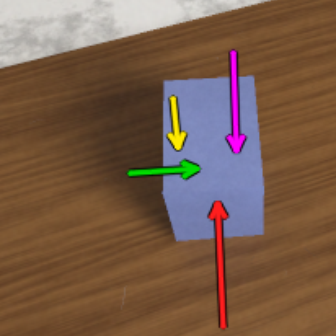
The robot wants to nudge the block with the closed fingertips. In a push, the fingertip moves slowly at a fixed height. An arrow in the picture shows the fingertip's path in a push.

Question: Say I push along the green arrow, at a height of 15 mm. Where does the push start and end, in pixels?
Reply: From [130, 173] to [196, 168]

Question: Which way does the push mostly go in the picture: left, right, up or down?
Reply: right

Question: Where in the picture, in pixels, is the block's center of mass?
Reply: [214, 159]

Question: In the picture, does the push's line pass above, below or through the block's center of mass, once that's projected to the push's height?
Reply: Through it

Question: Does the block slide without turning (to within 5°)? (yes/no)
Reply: yes
